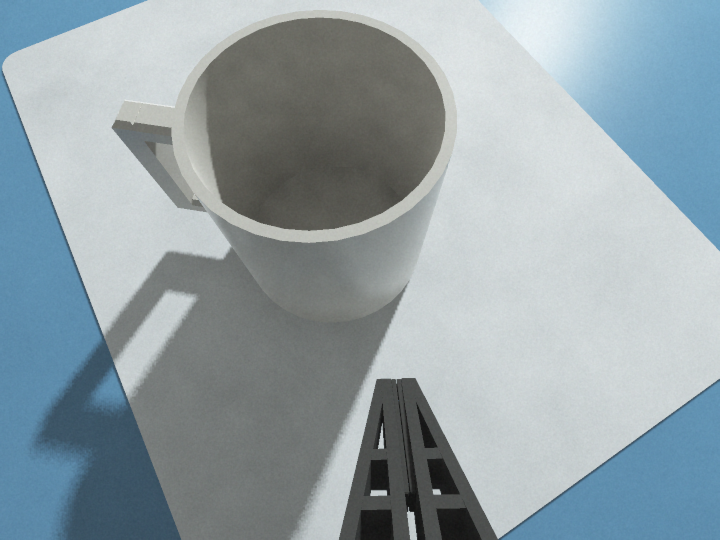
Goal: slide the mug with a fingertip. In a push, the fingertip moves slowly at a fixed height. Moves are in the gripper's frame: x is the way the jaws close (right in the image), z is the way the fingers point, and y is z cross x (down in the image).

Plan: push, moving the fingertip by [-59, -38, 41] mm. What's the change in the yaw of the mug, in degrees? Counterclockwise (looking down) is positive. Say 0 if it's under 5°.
-21

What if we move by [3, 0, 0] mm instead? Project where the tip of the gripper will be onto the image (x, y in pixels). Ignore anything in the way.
[404, 387]

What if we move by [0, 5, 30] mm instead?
[388, 340]
